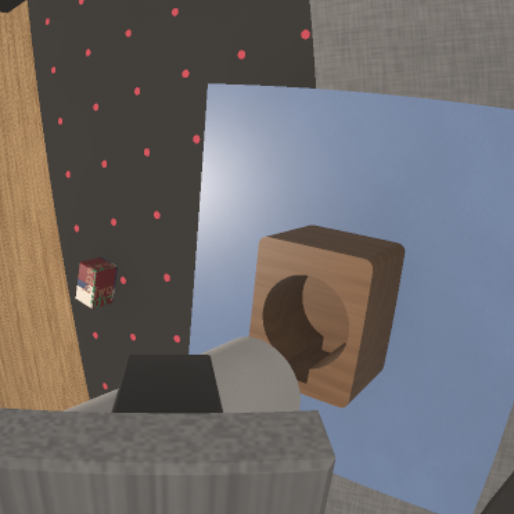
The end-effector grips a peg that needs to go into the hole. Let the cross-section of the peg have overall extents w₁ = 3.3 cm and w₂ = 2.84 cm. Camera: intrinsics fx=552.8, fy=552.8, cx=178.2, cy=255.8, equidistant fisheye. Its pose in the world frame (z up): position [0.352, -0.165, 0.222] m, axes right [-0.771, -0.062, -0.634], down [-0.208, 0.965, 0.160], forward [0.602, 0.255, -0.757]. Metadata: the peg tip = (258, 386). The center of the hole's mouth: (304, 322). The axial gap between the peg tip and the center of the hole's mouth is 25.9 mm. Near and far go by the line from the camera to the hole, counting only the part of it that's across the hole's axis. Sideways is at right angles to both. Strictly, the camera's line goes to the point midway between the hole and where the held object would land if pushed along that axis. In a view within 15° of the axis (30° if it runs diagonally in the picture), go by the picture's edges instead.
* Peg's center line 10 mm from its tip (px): (234, 400)
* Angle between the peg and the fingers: 44.9°
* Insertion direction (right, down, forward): [0.63, -0.16, 0.76]
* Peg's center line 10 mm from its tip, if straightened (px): (237, 400)
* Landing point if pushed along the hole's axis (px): (302, 356)
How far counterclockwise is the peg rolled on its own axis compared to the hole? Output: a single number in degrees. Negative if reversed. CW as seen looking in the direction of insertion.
+0.4
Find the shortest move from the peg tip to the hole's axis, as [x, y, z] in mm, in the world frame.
[1.2, -10.8, 0.0]
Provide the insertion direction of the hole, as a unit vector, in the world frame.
[0.00, 0.00, -1.00]
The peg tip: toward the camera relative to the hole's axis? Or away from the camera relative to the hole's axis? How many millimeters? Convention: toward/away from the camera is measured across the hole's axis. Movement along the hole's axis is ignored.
6.8 mm away
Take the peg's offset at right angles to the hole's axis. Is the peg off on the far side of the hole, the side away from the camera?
Yes
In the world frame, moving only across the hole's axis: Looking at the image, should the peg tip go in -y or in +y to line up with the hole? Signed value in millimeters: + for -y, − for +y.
+10.8
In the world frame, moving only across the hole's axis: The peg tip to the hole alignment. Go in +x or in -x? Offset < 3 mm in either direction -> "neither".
neither
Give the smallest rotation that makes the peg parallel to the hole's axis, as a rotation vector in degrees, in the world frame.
[2, -5, 0]
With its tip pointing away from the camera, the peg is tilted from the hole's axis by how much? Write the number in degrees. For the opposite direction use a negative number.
-5.1
